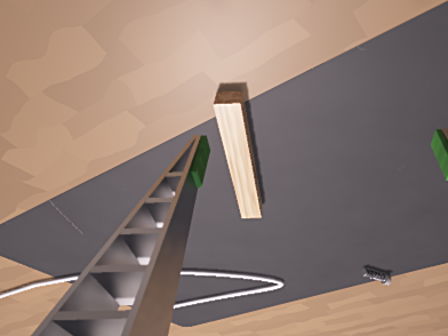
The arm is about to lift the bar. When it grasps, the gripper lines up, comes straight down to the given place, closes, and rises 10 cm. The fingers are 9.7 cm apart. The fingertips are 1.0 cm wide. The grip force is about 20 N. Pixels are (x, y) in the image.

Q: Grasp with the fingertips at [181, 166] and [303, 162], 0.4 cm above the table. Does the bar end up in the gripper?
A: Yes
